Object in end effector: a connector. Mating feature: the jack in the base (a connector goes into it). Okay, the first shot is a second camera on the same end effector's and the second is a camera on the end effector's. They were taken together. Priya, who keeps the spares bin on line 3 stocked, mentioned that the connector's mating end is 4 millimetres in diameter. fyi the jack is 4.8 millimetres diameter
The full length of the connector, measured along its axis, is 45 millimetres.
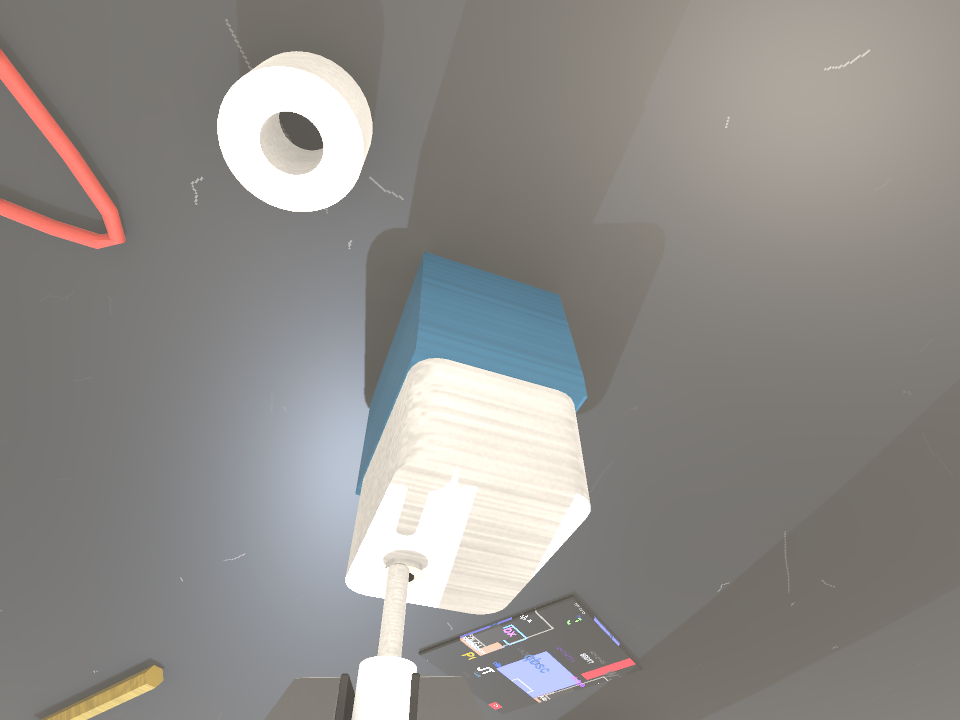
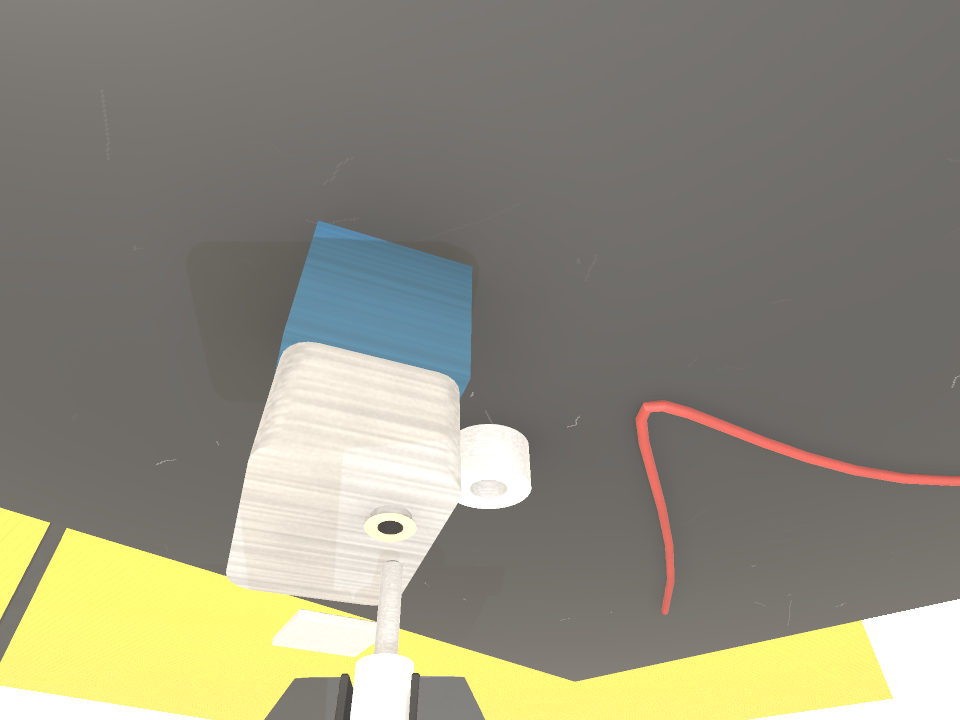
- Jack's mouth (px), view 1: (402, 576)
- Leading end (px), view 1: (399, 566)
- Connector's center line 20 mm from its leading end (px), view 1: (386, 680)
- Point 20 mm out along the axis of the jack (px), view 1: (391, 683)
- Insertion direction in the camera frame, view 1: [0.00, -0.67, 0.75]
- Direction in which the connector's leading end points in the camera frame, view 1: [0.00, -0.67, 0.75]
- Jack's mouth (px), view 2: (390, 527)
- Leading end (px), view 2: (392, 563)
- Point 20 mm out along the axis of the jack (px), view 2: (381, 641)
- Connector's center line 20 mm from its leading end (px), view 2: (384, 678)
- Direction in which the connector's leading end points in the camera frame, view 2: [-0.04, -0.67, 0.74]
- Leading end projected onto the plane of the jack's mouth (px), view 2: (393, 552)
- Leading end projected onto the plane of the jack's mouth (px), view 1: (400, 554)

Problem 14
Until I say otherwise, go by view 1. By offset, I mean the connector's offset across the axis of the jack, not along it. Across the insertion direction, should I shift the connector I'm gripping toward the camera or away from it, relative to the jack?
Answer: I should shift it away from the camera.

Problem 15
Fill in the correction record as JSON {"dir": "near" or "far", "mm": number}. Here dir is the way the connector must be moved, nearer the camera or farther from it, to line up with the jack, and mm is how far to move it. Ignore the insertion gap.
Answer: {"dir": "far", "mm": 8.5}

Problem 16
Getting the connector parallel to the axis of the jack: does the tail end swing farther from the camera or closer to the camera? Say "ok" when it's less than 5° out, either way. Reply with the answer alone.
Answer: ok

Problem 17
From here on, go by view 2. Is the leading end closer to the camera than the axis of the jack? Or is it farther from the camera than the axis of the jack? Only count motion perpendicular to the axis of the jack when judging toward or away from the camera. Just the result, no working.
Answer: Farther

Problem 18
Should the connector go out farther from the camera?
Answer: No
